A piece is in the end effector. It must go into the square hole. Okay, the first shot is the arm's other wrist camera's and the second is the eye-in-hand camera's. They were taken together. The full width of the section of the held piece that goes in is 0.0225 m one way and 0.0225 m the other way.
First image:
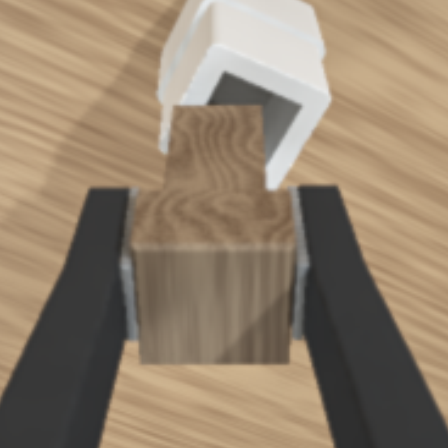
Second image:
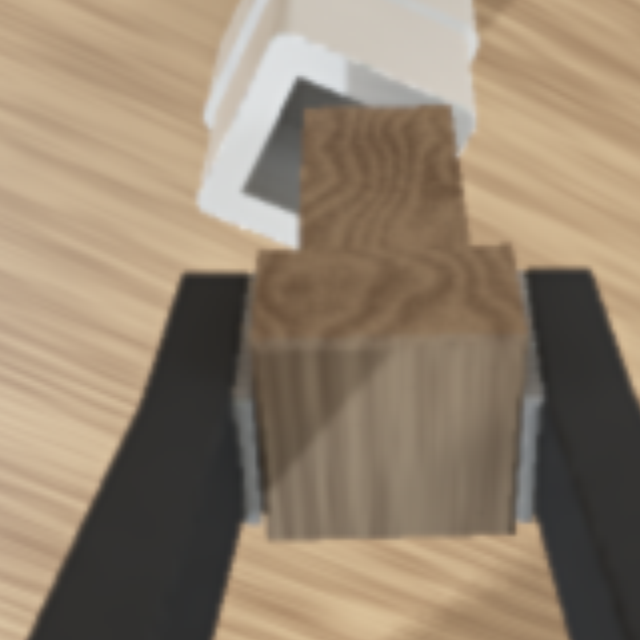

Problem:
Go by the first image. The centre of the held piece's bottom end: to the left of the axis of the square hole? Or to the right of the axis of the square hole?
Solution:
left
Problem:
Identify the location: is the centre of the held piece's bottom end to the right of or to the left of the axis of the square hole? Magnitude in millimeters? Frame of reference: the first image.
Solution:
7.2 mm left
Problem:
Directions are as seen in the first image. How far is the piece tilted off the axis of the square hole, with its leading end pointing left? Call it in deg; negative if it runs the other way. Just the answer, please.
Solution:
-1
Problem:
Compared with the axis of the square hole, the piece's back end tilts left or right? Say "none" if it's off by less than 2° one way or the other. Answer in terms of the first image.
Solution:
none
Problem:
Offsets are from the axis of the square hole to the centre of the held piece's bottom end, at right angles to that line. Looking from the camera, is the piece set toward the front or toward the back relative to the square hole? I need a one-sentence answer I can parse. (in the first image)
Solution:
It is set toward the back.
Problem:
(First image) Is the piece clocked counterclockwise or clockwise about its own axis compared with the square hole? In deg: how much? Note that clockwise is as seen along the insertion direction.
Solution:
26° counterclockwise
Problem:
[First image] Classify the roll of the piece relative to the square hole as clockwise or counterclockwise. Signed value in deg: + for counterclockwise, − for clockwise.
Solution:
26
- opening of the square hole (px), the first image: (244, 123)
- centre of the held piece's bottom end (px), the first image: (217, 143)
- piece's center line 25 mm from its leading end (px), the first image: (216, 195)
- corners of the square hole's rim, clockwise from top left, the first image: (223, 70), (303, 105), (262, 172), (186, 141)
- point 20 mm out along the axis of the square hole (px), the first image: (246, 162)
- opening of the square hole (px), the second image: (334, 162)
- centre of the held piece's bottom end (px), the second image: (378, 170)
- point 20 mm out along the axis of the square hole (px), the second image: (331, 226)
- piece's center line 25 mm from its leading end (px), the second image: (382, 257)
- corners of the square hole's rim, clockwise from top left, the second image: (297, 75), (430, 132), (368, 244), (240, 192)
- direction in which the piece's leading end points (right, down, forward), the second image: [-0.04, -0.61, 0.79]
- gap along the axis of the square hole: 6.9 mm
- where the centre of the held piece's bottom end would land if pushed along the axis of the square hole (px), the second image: (378, 149)
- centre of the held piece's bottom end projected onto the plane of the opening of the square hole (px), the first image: (217, 130)
